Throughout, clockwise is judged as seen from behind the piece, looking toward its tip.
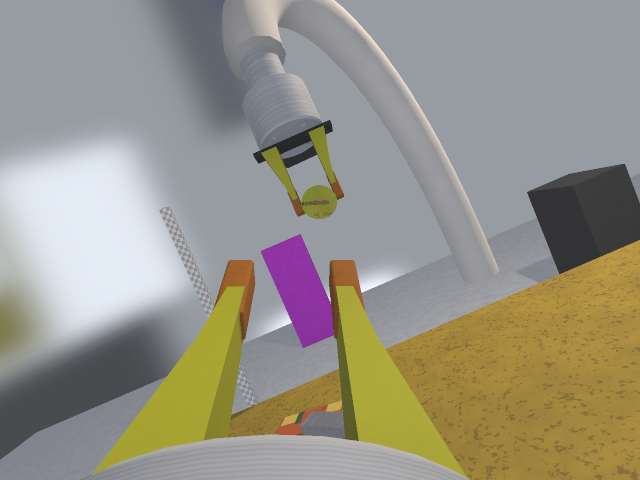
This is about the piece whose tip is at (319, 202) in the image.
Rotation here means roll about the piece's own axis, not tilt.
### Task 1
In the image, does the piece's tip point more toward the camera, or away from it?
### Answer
Toward
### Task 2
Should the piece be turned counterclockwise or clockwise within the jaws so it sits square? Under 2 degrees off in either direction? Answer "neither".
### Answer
Clockwise
